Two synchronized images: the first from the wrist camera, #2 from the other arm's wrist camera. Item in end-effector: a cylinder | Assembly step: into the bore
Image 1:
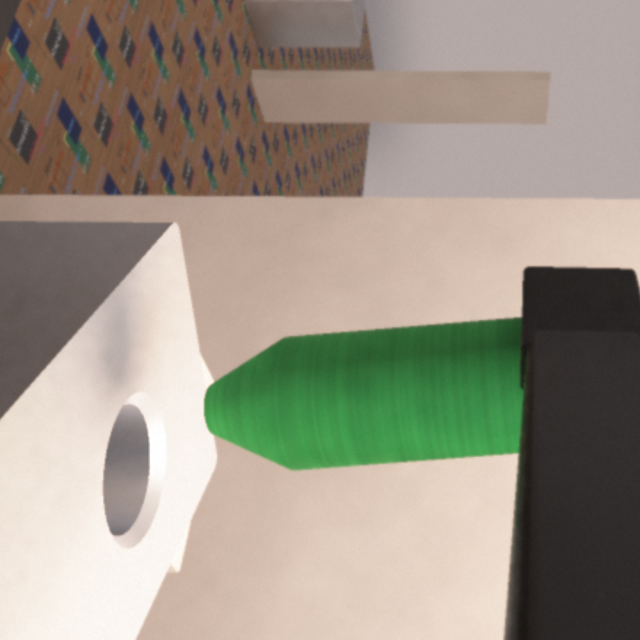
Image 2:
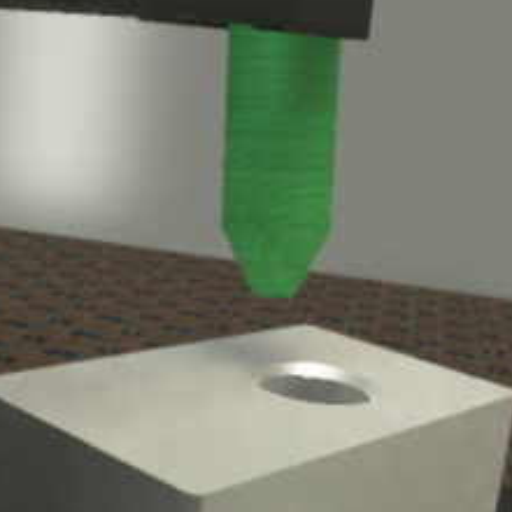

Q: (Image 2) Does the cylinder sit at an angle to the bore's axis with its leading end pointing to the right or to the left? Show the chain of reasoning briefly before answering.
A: Leading end at (273, 294)
30 mm back along its center line: (279, 142)
If it were straight, that would be at (291, 143)
The difference has a component of 11.8 px to the left
At about 5.14 px/mm, that's 11.8 / 5.14 = 2.3 mm
Its rear end leans asin(2.3 / 30) = 4° that way, so its leading end points to the right
So: right

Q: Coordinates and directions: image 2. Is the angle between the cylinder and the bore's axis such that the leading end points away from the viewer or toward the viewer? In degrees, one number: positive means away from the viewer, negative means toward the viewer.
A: -4

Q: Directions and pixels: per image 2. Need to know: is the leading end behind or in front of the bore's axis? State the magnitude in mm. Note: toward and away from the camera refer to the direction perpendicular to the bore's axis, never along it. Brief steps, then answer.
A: Image 2: leading end at (273, 294), bore at (315, 382)
Image 1: leading end at (212, 409), bore at (137, 469)
Let g be the gap along the axis, d the offset away from image 2's camera, and s the offset to the right in image 2
s ≈ -10.5 mm
In image 2 it looks 16.4 mm out along the axis: 0.96 g + 0.29 d + 0.01 s = 16.4
In image 1 it looks -9.7 mm across the axis (down is positive): -0.97 d + 0.23 s = -9.7
Solving: g = 14.9 mm, d = 7.5 mm
So: 7.5 mm behind

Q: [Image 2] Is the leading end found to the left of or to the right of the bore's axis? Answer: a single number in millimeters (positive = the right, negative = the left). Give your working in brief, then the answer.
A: Leading end at (273, 294), bore at (315, 382)
Gap along the axis ≈ 15.0 mm
Pushed straight in, it lands at (264, 365)
Its miss has a component of 52.6 px to the left
Scale that way ≈ 5.0 px/mm
Offset = 52.6 / 5.0 = 10.5 mm
So: -10.5

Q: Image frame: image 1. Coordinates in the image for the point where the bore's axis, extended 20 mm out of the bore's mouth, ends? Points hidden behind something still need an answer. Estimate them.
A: (253, 470)

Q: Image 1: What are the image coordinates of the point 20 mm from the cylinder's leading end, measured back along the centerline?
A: (333, 399)

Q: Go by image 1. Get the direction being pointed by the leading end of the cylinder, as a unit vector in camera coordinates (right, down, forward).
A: [-0.99, 0.09, 0.05]

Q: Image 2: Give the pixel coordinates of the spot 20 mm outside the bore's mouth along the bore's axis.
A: (328, 283)

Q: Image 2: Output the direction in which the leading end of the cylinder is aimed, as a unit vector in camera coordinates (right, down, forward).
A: [-0.04, 0.98, 0.17]

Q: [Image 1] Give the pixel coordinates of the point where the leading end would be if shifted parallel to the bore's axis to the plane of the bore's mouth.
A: (121, 408)

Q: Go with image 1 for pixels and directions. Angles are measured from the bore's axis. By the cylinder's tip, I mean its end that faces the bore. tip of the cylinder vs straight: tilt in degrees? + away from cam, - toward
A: +3°

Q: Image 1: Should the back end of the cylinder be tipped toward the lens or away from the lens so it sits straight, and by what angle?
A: Away from the lens, 3°

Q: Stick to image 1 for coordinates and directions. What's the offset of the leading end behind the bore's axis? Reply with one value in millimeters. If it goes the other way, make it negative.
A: -8.2

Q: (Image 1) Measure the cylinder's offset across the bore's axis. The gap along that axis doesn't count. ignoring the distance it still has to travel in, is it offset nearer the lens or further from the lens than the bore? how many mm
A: nearer the lens, 8.2 mm
